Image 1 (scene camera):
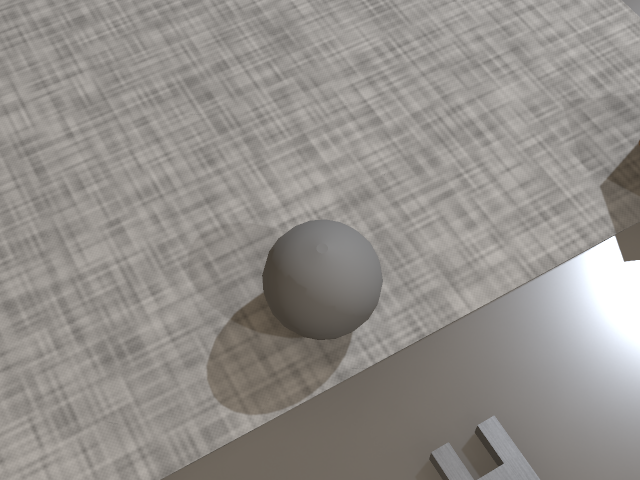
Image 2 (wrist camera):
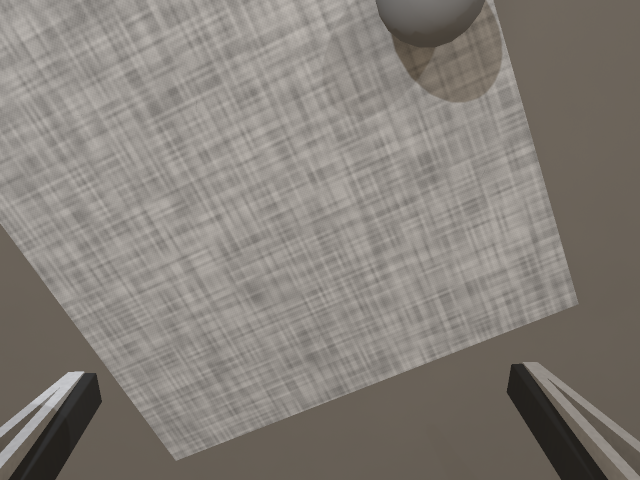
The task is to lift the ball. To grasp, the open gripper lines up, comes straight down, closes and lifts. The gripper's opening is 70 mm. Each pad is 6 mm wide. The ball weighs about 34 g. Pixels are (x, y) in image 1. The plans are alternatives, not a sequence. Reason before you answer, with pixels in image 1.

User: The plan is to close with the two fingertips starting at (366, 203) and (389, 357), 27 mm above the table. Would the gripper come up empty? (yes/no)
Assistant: Way in: clear.
The fingers overlap it by 12 mm from their tips.
They meet a corner or a slope.
That's too steep for friction to hold.
Answer: yes

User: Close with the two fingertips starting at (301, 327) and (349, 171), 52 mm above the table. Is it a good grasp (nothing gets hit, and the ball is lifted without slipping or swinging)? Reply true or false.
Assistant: Way in: clear.
Between the pads: nothing. They close 4 mm short of it.
Answer: false

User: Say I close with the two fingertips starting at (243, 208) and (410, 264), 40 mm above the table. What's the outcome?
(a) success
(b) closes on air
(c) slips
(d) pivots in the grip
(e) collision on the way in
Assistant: Way in: clear.
The fingers overlap it by 7 mm from their tips.
They meet a corner or a slope.
That's too steep for friction to hold.
Answer: c

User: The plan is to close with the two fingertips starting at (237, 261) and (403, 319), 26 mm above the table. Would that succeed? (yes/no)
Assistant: Way in: clear.
The fingers overlap it by 21 mm from their tips.
Width at the pads: 45 mm
Once gripped, the pads press on it about 15° from head-on.
Weight: about 34 g
Center of mass: (322, 279), 6 mm horizontally from the middle of where it's gripped
The pads can hold that.
Answer: yes

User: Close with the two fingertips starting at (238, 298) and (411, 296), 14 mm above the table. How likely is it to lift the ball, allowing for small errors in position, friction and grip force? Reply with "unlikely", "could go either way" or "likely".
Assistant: Way in: clear.
The fingers overlap it by 34 mm from their tips.
Width at the pads: 46 mm
Once gripped, the pads press on it head-on.
Weight: about 34 g
Center of mass: (322, 279), 3 mm horizontally from the middle of where it's gripped
The pads can hold that.
Answer: likely
